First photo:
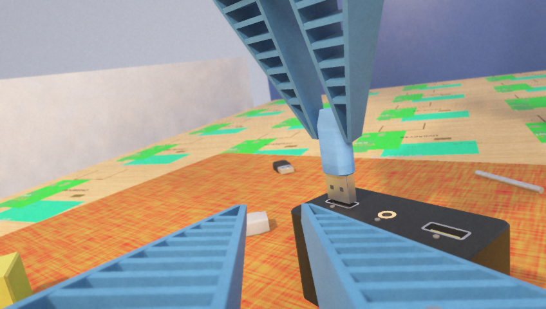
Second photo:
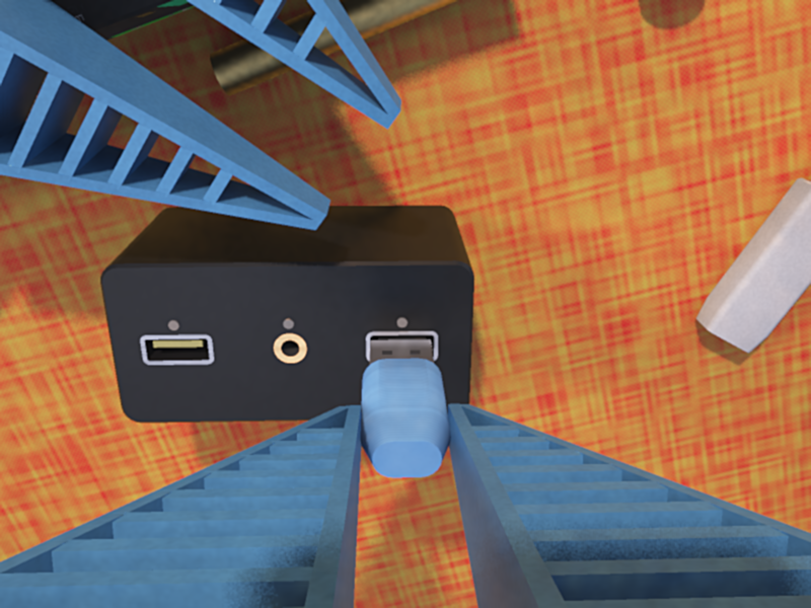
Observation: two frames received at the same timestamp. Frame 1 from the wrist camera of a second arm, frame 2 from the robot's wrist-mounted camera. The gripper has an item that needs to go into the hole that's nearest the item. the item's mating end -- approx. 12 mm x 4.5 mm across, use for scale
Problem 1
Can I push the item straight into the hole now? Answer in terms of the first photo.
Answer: Yes. It's lined up and straight, so guide it straight in.
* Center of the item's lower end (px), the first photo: (342, 199)
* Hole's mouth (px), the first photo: (341, 202)
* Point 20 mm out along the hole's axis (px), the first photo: (336, 155)
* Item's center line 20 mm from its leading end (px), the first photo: (336, 152)
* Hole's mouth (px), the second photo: (402, 346)
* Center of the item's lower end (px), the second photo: (400, 349)
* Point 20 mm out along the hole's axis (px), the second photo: (405, 397)
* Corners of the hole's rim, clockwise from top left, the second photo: (369, 335), (434, 334), (433, 358), (370, 359)
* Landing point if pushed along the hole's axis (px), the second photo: (400, 347)
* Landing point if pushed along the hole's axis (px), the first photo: (342, 202)
